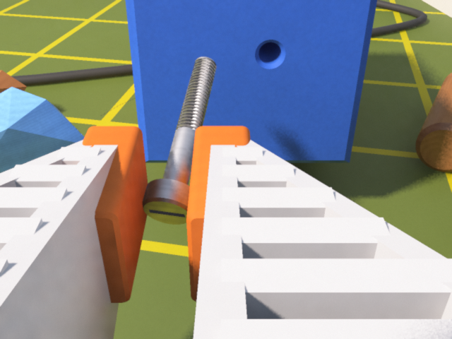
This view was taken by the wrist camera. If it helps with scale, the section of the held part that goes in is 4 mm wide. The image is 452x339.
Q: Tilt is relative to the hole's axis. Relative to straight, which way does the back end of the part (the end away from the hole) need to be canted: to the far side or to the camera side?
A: Camera side

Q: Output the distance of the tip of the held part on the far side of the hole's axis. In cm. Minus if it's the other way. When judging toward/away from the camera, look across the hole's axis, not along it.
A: -0.27

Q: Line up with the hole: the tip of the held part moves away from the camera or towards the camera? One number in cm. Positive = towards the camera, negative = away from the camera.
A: -0.27

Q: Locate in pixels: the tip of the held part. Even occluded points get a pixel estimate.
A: [205, 64]

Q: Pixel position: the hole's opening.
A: [270, 54]

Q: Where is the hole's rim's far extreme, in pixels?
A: [270, 65]

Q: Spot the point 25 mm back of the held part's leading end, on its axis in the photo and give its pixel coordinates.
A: [173, 187]

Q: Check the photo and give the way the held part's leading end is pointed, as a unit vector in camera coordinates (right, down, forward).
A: [0.17, -0.83, 0.54]

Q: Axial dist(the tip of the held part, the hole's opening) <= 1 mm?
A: No

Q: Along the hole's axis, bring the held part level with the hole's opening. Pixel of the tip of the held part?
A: [206, 47]
